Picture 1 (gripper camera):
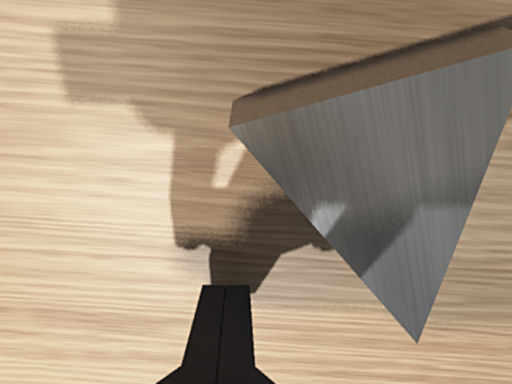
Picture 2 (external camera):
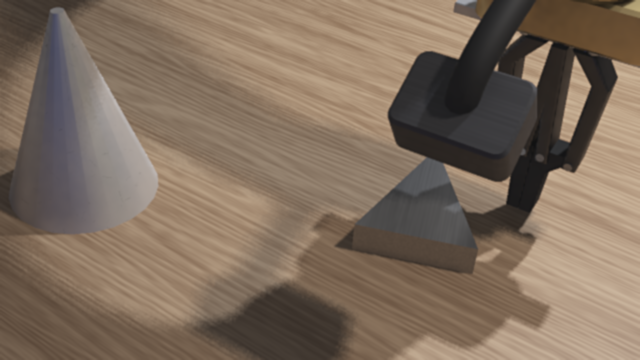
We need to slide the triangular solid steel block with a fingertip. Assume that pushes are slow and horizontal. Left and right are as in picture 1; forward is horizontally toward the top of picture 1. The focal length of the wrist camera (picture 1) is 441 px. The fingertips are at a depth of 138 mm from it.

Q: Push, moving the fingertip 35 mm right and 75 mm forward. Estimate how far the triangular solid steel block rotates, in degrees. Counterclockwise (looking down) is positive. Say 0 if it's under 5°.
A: -44

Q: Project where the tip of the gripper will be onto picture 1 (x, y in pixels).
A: [370, 62]
